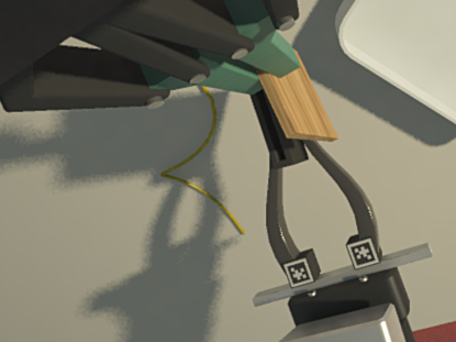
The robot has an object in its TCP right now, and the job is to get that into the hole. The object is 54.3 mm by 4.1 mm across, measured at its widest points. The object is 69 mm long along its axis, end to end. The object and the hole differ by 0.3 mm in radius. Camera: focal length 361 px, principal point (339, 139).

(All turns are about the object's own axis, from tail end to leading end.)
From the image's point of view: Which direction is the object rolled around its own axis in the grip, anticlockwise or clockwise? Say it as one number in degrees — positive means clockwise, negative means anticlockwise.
0
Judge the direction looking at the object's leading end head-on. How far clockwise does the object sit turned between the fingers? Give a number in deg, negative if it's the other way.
0
